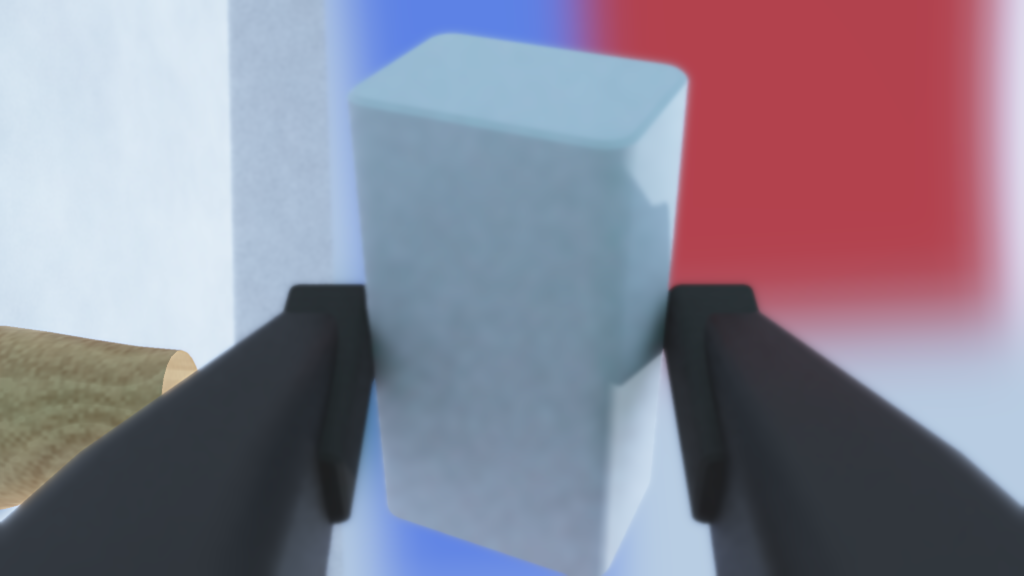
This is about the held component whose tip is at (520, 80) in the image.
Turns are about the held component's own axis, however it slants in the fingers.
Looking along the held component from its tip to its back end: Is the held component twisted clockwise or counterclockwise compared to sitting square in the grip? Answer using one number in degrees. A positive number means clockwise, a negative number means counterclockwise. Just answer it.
24
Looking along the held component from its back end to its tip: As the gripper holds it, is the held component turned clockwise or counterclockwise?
counterclockwise
